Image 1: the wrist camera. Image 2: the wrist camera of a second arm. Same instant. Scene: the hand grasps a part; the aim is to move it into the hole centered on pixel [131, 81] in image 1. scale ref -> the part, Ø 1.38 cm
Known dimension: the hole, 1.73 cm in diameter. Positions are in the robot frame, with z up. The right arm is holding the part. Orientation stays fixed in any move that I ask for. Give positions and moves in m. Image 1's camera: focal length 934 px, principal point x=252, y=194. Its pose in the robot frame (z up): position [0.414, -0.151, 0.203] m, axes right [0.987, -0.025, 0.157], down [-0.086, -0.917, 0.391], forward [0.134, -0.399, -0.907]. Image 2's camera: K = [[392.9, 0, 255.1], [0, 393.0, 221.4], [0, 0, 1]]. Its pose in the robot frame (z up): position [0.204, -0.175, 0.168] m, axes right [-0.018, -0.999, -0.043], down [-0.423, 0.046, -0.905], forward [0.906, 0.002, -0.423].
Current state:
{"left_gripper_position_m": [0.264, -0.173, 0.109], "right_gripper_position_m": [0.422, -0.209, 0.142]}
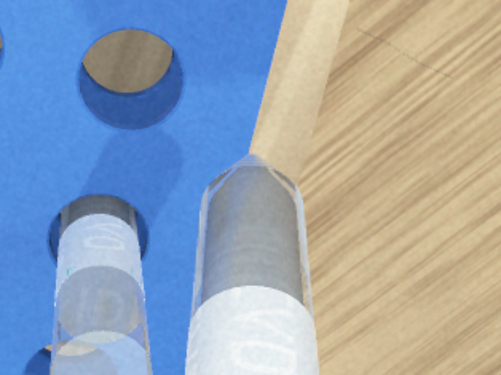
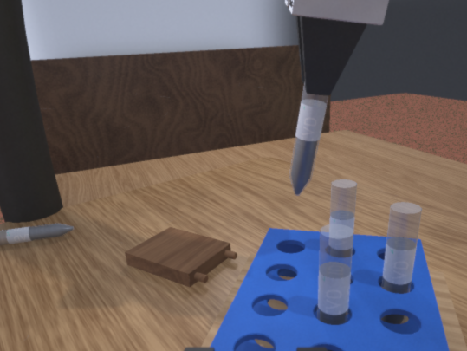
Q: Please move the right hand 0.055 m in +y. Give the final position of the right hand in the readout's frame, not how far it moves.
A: [0.422, -0.154, 0.142]
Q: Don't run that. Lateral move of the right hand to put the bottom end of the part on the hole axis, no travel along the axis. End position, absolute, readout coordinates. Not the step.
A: [0.406, -0.203, 0.142]
